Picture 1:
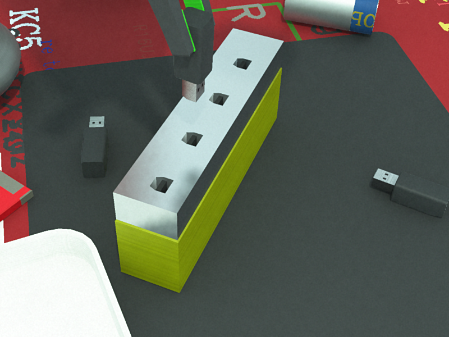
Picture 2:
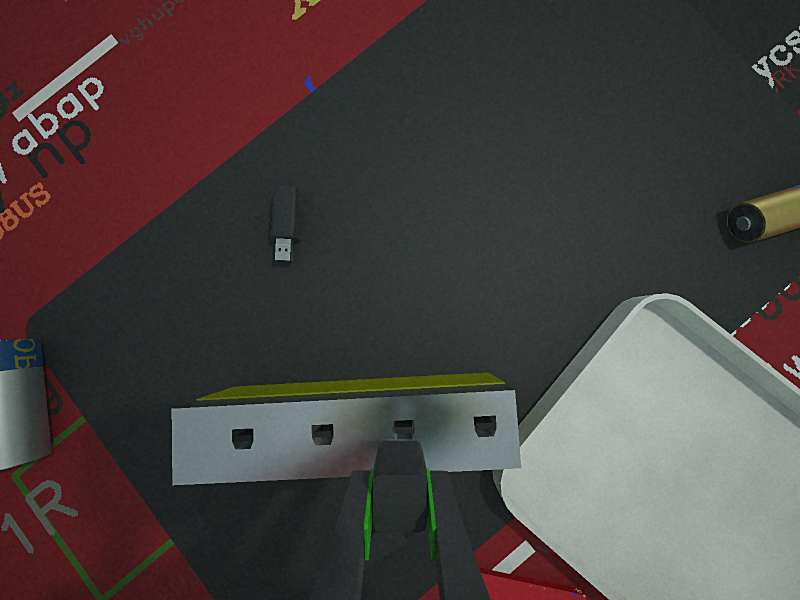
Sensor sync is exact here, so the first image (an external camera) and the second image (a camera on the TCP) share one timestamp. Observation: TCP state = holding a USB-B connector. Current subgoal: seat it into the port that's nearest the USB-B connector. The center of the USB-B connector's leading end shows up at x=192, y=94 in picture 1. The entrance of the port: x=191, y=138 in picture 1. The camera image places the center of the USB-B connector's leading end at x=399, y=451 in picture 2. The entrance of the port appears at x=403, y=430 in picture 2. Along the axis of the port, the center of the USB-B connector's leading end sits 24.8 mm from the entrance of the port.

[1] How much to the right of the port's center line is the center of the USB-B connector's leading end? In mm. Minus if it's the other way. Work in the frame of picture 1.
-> +0.4
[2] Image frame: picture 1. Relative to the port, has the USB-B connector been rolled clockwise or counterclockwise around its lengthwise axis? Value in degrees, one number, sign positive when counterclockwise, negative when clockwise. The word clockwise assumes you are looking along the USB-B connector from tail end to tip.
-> -3
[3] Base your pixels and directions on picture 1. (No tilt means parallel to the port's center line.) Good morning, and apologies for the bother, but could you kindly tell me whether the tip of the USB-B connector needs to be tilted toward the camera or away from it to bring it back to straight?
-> Toward
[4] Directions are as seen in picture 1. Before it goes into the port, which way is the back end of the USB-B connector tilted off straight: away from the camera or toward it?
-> The back end is tilted 3° toward the camera.
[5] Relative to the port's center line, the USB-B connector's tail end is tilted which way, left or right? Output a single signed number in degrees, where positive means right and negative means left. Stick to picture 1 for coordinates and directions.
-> +1
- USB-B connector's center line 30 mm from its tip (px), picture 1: x=193, y=37
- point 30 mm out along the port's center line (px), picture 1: x=191, y=85
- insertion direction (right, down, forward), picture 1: [-0.03, 0.71, 0.70]
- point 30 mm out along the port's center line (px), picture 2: x=401, y=457
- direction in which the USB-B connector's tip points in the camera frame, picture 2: [0.00, 0.12, 0.99]
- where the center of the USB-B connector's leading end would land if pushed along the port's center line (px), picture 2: x=402, y=430
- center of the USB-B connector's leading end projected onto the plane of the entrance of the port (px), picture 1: x=192, y=137
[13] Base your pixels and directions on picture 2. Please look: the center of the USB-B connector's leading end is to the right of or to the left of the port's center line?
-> left
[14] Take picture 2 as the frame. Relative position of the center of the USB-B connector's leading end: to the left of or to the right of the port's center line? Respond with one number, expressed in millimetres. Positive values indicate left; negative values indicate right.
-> +0.6
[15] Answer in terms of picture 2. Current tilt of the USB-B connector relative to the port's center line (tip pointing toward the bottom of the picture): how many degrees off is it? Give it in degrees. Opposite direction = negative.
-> +2
